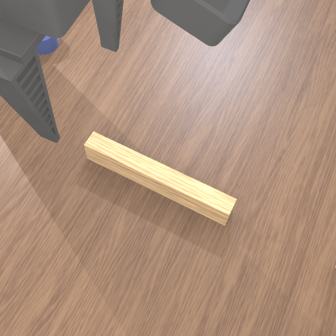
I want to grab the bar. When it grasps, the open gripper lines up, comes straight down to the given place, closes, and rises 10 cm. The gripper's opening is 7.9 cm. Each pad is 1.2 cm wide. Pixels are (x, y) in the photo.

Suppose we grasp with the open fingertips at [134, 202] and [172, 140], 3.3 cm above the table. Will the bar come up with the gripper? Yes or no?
No
